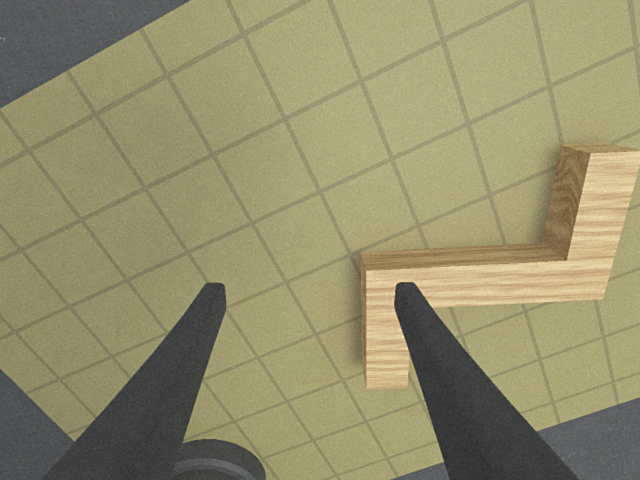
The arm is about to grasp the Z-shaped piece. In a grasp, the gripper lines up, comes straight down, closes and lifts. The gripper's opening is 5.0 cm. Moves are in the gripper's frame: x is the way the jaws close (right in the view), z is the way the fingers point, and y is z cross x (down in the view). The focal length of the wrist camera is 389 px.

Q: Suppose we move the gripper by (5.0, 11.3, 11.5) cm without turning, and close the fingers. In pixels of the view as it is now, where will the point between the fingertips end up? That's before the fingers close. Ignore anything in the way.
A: (384, 350)

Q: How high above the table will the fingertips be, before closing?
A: 1.1 cm

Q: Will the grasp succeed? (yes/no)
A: yes

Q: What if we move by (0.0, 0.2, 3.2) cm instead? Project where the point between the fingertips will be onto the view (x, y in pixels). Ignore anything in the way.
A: (310, 255)

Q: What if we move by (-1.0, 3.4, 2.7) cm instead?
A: (286, 333)

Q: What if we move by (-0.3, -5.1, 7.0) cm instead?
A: (304, 99)

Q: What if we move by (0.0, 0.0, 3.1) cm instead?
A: (310, 252)
